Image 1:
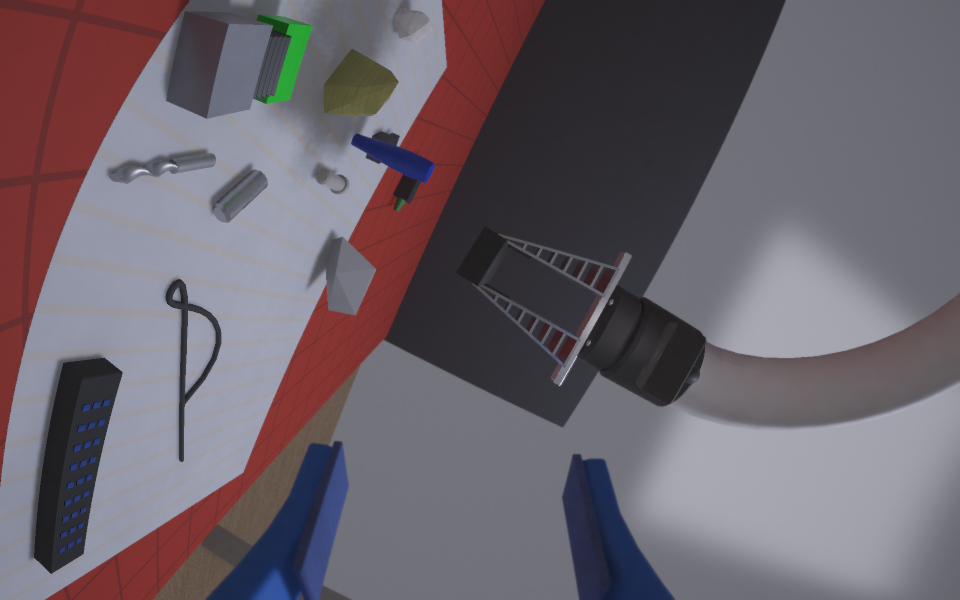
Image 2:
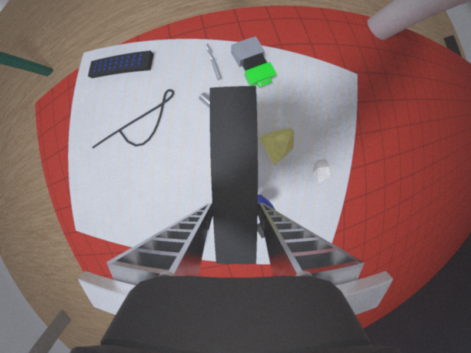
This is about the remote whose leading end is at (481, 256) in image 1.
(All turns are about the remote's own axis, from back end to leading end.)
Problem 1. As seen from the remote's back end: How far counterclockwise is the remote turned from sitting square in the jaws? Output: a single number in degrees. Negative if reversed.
3

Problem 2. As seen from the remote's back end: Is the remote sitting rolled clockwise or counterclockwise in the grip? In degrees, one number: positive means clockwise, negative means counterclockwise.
-3

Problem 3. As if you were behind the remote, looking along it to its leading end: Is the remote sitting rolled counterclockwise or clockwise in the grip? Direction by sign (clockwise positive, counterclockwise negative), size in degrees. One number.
-3
